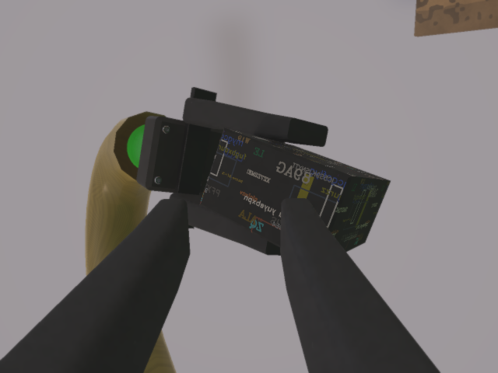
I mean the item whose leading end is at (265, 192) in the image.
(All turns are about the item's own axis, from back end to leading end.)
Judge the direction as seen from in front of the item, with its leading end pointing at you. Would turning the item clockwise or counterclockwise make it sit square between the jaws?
counterclockwise
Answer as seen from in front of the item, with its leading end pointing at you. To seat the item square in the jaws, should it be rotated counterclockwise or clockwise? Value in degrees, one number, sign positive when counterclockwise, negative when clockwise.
10
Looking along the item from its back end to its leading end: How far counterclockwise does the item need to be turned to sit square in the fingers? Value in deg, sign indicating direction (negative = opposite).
-10
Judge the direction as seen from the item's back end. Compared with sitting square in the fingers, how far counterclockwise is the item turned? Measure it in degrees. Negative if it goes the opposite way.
10
